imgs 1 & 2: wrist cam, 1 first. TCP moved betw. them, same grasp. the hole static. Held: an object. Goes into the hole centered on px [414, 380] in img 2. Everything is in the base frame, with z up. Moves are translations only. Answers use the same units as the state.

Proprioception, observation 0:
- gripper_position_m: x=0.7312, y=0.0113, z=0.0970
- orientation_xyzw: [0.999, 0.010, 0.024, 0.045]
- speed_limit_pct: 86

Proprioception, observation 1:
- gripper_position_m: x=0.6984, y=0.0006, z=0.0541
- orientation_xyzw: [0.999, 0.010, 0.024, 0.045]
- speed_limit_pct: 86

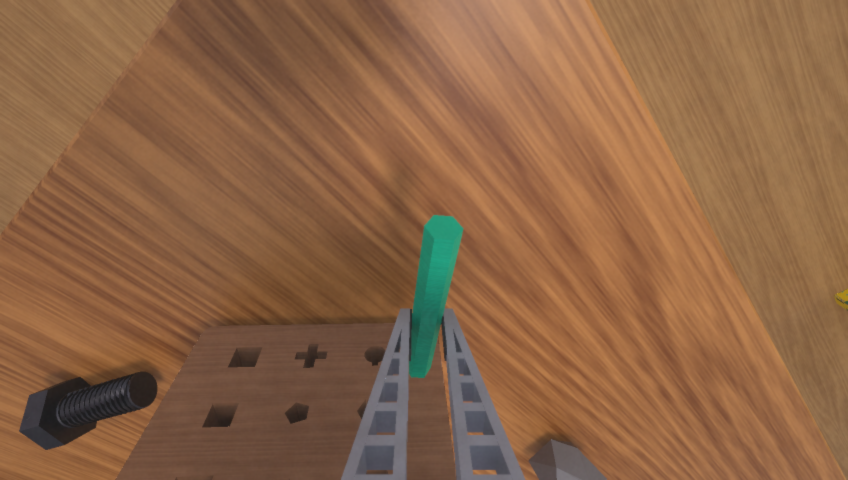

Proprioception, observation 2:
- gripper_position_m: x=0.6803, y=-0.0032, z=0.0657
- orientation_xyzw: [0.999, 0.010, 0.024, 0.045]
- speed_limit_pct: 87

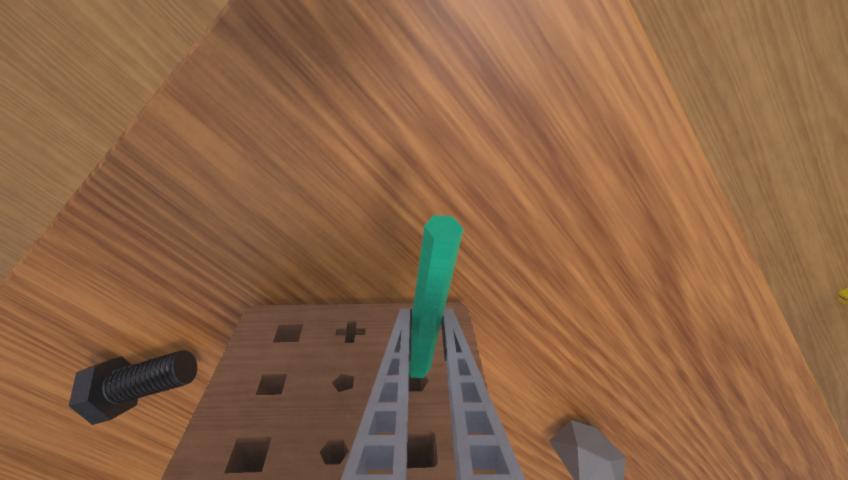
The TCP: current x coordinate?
0.6803 m
